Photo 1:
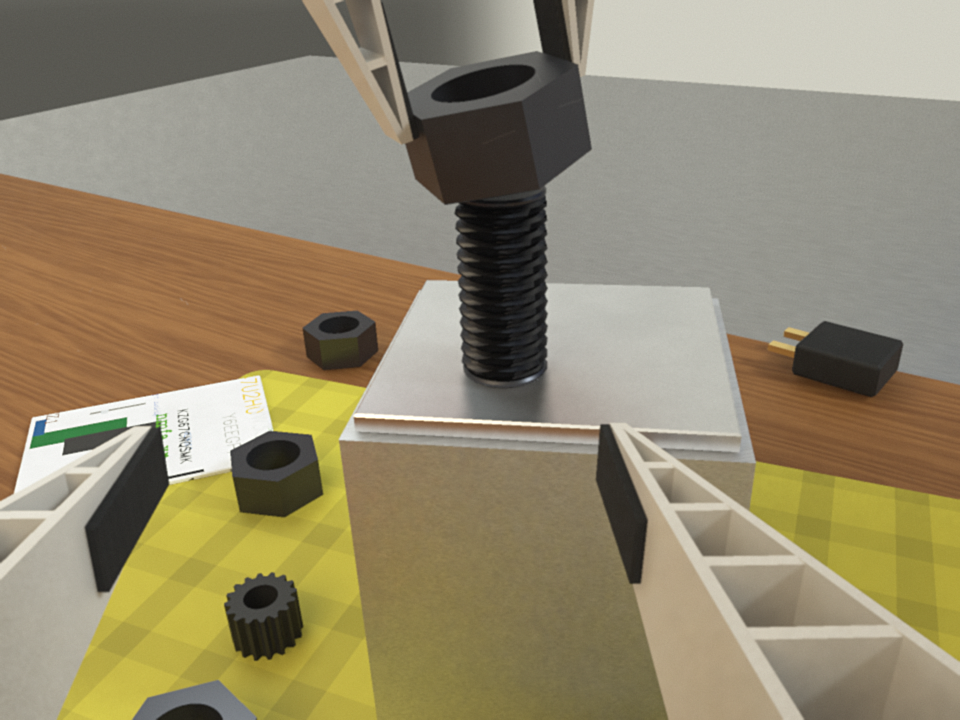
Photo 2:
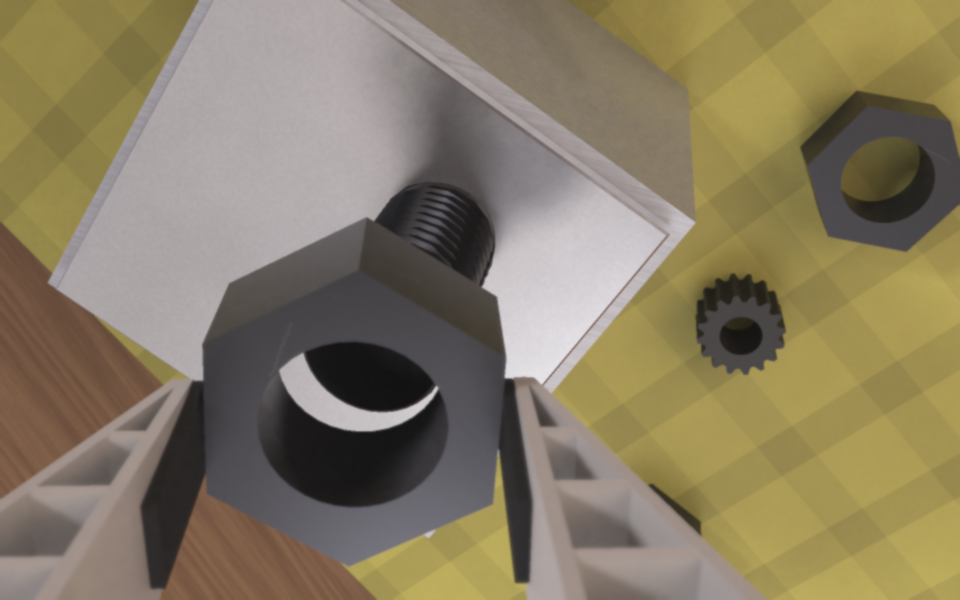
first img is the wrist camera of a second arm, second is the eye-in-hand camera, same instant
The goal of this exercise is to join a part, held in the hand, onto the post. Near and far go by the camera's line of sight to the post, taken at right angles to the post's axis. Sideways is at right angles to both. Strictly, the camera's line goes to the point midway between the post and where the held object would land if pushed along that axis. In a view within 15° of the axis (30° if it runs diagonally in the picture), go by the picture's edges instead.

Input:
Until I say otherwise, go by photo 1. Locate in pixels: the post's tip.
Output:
[500, 187]
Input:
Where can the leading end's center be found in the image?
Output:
[501, 165]
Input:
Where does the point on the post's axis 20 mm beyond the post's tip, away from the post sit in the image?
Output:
[497, 104]
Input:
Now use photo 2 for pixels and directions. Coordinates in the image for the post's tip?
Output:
[372, 348]
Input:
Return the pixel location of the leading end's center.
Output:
[361, 358]
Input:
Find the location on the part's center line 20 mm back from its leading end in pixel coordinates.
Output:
[353, 425]
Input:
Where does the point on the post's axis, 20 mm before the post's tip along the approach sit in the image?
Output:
[334, 411]
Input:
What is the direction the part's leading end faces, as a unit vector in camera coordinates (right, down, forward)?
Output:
[-0.04, -0.39, 0.92]
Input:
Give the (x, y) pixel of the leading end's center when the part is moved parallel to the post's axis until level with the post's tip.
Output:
[371, 341]
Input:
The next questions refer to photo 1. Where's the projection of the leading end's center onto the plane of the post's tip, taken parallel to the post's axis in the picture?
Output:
[502, 188]
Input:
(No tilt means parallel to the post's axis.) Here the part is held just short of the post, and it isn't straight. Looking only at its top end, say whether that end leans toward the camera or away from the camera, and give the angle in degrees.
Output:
Toward the camera, 5°
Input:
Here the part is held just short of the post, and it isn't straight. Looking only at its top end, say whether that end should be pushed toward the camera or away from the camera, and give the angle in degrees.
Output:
Away from the camera, 5°
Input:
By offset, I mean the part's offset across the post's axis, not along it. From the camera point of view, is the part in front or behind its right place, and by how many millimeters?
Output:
In front, 1 mm
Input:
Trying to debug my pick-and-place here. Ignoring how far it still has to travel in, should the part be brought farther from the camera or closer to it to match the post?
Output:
Farther
